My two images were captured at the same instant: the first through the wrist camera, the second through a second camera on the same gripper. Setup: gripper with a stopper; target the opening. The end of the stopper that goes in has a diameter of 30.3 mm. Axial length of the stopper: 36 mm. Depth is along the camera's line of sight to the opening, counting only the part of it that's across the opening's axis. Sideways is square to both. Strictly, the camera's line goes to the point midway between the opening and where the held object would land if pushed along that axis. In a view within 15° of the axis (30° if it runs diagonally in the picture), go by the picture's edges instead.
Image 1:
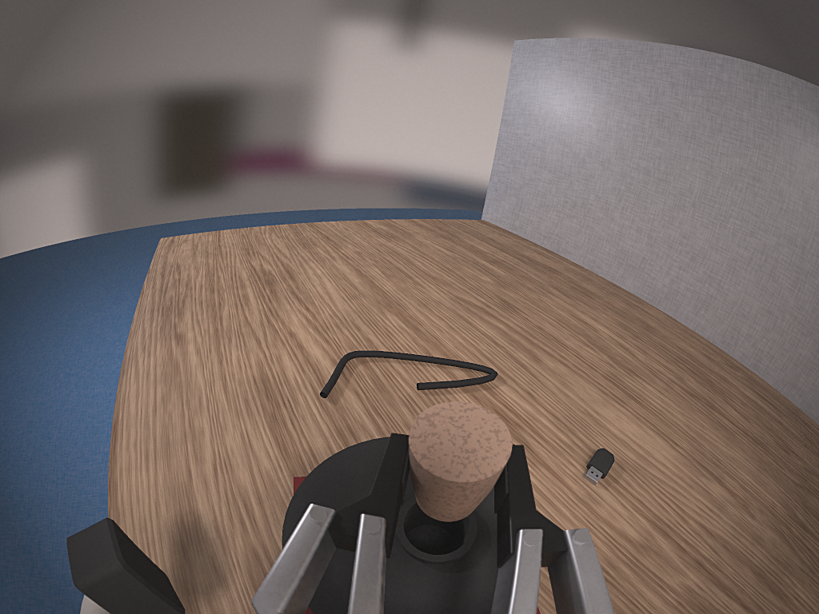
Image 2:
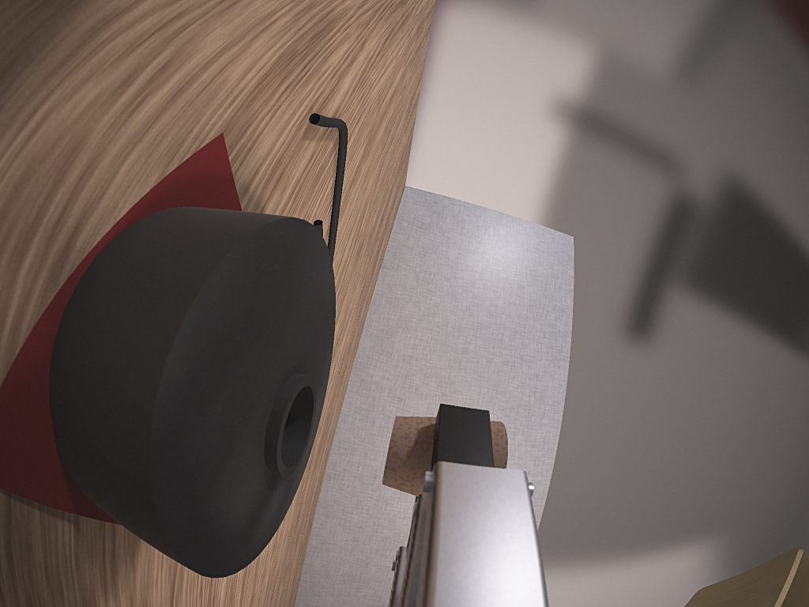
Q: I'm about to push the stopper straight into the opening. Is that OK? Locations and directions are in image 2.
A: Yes. It's lined up and straight, so slide it straight in.
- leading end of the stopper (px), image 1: [447, 493]
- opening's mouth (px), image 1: [437, 525]
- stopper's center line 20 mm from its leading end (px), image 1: [454, 466]
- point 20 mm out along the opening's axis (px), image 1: [442, 507]
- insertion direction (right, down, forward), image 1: [-0.05, 0.87, 0.50]
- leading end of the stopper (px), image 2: [389, 450]
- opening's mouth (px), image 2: [299, 427]
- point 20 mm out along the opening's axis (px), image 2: [353, 441]
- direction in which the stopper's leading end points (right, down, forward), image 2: [-0.98, -0.17, 0.07]
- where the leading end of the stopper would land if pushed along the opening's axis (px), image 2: [299, 427]
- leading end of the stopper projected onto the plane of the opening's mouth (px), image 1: [437, 525]
